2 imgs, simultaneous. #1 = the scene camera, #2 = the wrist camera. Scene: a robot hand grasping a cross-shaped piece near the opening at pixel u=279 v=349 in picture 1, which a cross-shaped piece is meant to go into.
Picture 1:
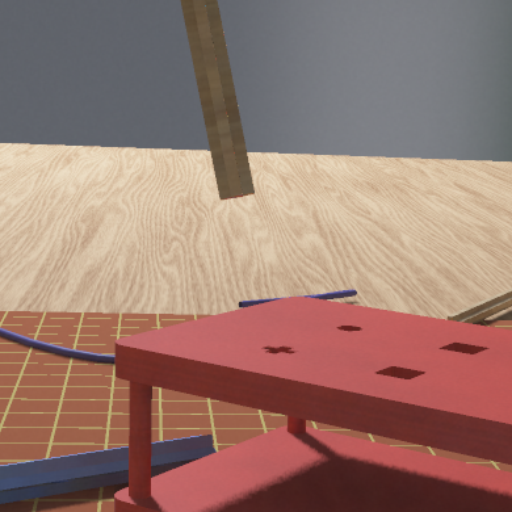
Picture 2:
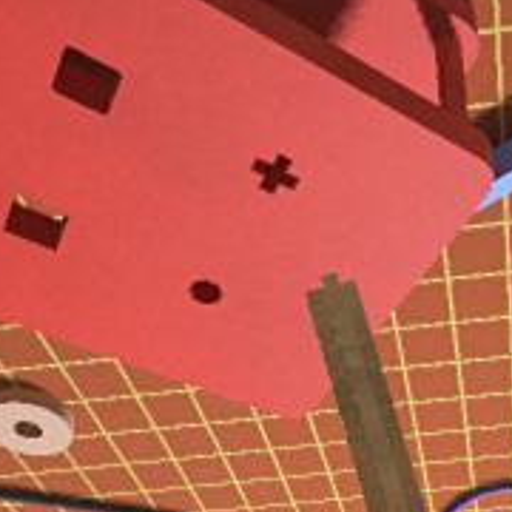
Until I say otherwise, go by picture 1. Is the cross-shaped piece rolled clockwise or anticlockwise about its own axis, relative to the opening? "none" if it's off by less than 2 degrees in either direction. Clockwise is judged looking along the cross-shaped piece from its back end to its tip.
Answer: anticlockwise

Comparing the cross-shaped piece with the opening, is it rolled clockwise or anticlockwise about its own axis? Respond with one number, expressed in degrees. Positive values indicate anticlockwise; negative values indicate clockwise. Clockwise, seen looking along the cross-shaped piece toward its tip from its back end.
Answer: +35

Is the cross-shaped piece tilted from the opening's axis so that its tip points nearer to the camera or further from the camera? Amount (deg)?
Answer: 9 degrees nearer

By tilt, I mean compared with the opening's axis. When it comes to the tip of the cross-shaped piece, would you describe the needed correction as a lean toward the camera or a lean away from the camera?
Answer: Away

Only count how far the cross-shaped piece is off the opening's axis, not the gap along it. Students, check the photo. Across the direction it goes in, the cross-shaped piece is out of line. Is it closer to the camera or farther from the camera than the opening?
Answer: Closer

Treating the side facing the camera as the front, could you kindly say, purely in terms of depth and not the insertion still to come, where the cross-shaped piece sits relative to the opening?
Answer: In front of it
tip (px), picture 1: (237, 197)
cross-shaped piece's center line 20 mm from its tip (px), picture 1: (218, 99)
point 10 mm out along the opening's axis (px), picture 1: (281, 304)
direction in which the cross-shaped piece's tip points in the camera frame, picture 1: [0.19, 0.98, 0.12]
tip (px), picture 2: (330, 289)
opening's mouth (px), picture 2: (275, 174)
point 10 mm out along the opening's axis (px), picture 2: (273, 217)
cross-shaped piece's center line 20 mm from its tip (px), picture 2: (366, 410)
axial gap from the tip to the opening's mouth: 33.6 mm
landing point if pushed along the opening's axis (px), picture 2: (330, 130)
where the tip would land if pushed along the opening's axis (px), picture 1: (233, 356)

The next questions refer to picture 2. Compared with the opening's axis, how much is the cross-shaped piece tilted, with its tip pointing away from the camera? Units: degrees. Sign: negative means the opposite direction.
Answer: -7

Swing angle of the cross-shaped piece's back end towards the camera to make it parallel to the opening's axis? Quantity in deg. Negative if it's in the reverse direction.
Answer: +7
